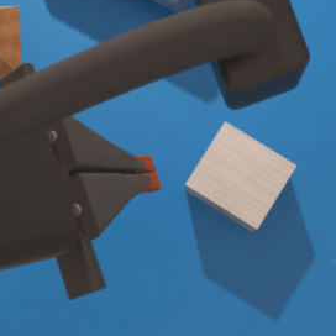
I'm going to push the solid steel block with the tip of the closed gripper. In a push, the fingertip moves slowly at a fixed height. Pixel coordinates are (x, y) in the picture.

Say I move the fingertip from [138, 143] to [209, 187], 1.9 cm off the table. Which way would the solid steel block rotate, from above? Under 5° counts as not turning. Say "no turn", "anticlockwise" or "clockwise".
anticlockwise

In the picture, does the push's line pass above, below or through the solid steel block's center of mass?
Below it

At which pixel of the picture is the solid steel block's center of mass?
[239, 178]

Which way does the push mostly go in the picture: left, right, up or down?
right
